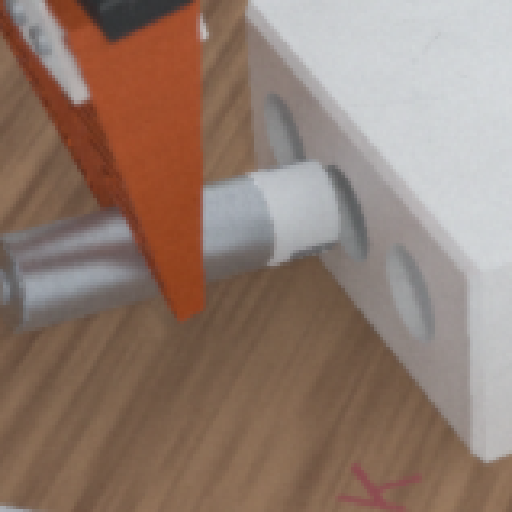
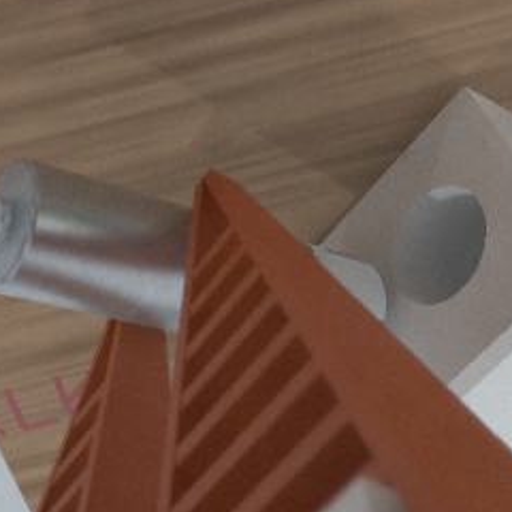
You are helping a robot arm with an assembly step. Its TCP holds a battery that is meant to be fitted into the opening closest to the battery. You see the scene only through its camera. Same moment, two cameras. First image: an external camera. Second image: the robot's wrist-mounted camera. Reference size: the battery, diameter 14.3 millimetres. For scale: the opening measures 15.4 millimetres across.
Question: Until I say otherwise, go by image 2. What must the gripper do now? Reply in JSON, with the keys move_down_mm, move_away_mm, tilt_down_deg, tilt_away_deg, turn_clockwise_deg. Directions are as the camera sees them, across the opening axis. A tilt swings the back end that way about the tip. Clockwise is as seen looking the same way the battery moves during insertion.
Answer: {"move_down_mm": 5.8, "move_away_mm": 2.4, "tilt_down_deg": -5, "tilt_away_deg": 4, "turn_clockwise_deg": 0}
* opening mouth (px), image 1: x=345, y=214
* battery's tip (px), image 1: x=320, y=203
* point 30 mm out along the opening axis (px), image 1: x=159, y=279
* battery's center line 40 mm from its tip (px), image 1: x=71, y=268
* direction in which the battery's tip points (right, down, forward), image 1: [0.81, -0.18, 0.55]
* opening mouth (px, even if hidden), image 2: x=330, y=354
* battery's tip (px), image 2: x=347, y=312
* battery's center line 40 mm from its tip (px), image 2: x=85, y=243
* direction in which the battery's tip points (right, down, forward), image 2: [0.80, 0.30, 0.52]
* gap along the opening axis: 1.4 mm
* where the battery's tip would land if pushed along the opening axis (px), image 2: x=355, y=315
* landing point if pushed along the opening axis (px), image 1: x=328, y=200
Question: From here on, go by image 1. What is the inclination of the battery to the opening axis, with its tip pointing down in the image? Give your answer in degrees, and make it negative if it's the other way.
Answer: +4
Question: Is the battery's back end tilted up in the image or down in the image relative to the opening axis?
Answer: up
